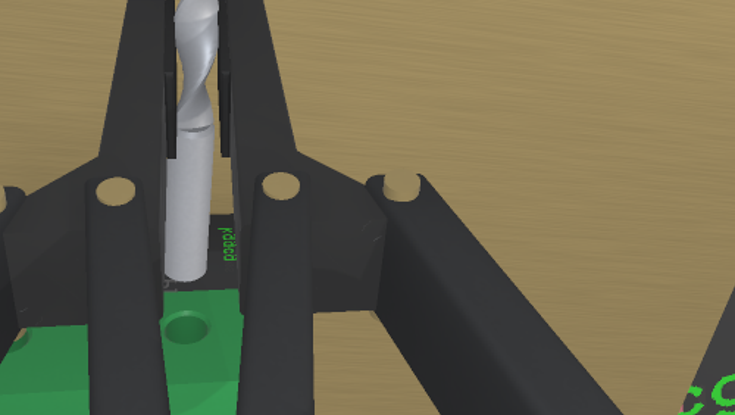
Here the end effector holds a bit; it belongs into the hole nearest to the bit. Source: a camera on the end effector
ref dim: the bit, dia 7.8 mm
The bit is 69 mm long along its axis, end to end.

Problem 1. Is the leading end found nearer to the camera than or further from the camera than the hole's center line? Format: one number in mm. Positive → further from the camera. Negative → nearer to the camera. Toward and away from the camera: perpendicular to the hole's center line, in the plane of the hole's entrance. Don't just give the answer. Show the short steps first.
Leading end at (184, 271), hole at (186, 327)
Gap along the axis ≈ 13.6 mm
Pushed straight in, it lands at (186, 329)
Its miss has a component of 2.6 px nearer to the camera
Scale that way ≈ 3.57 px/mm
Offset = 2.6 / 3.57 = 0.7 mm
Final answer: -0.7
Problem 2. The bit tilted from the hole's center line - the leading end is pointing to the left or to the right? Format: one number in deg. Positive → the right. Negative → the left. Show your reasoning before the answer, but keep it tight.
Leading end at (184, 271)
50 mm back along its center line: (197, 19)
If it were straight, that would be at (177, 19)
The difference has a component of 19.3 px to the right
At about 6.34 px/mm, that's 19.3 / 6.34 = 3.0 mm
Its rear end leans asin(3.0 / 50) = 3° that way, so its leading end points to the left
Final answer: -3
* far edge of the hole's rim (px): (185, 313)
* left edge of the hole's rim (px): (164, 328)
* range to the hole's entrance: 19.8 cm
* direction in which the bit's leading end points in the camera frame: [-0.11, 0.89, 0.45]
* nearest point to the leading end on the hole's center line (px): (184, 268)
